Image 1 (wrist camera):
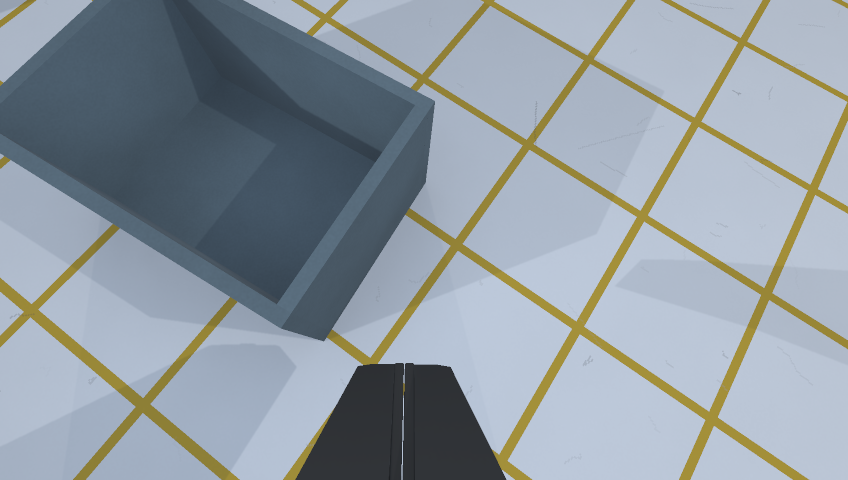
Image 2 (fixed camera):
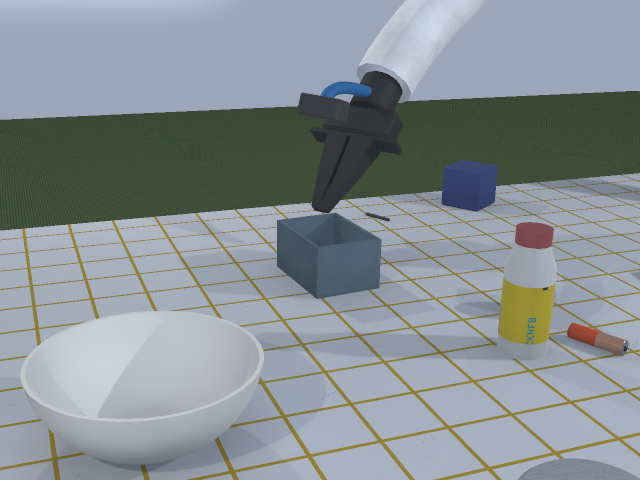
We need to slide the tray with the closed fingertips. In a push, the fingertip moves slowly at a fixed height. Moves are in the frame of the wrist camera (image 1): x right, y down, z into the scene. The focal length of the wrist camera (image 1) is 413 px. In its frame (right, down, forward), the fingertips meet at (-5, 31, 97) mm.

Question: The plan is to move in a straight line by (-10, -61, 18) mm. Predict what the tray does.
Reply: It slides, and turns counterclockwise by about 20° (seen from above).

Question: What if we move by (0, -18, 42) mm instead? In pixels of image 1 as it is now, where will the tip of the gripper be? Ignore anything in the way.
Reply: (410, 279)

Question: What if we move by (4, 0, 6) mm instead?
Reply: (423, 366)

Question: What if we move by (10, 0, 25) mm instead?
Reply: (443, 346)

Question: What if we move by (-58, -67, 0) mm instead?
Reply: (155, 85)

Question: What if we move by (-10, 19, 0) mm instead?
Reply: (363, 454)

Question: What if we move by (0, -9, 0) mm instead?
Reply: (404, 335)
